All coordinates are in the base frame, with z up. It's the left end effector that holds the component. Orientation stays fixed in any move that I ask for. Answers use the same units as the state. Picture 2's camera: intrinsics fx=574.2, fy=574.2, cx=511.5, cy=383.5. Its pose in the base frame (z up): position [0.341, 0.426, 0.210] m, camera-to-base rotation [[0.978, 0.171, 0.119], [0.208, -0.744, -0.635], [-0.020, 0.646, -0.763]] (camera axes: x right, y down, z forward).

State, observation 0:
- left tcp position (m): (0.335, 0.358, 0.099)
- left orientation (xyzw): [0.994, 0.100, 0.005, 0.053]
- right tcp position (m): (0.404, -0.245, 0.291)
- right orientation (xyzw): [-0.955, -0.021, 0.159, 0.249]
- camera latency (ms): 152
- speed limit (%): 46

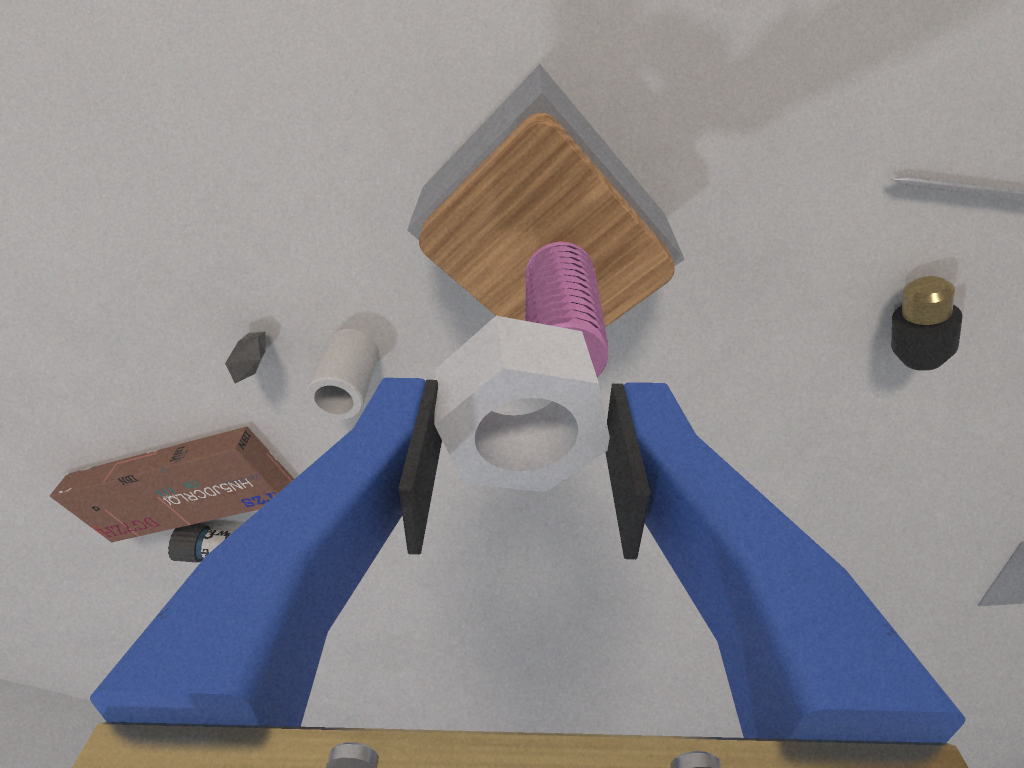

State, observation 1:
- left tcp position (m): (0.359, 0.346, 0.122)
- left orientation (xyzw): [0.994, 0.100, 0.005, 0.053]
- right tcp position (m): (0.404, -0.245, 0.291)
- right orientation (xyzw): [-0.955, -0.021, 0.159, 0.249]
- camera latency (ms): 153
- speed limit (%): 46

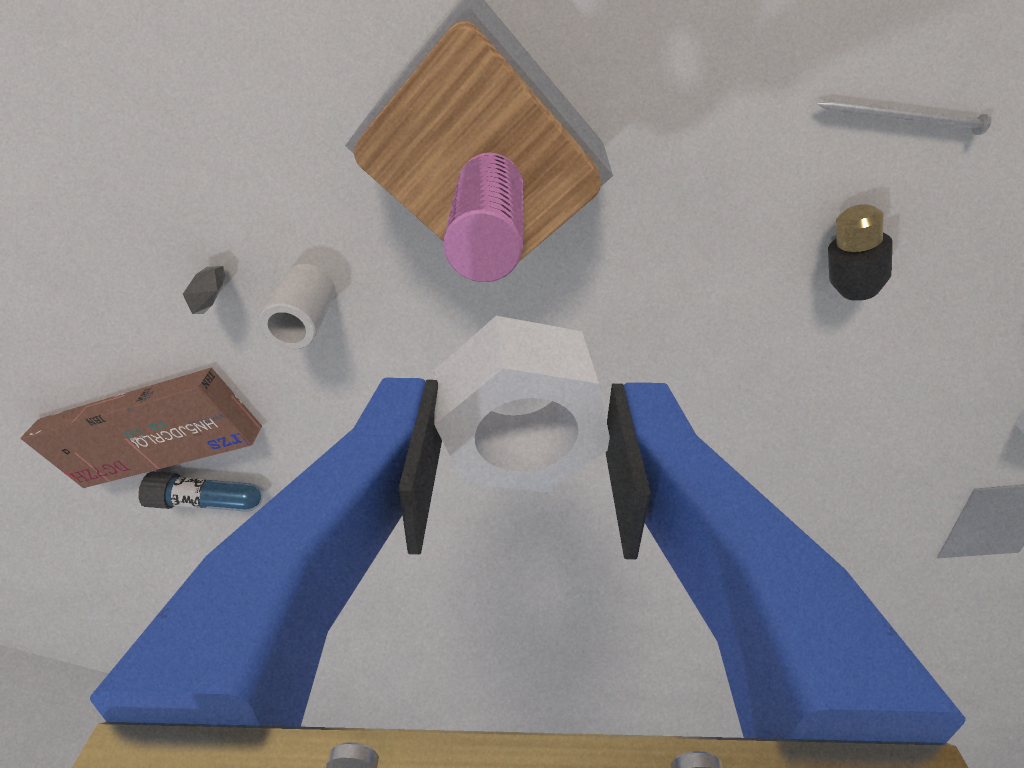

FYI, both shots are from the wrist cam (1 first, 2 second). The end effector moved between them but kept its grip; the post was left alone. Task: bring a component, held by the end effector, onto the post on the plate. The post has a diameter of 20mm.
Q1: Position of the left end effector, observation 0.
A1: (0.335, 0.358, 0.099)
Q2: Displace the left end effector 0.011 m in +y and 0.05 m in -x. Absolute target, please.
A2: (0.309, 0.357, 0.122)
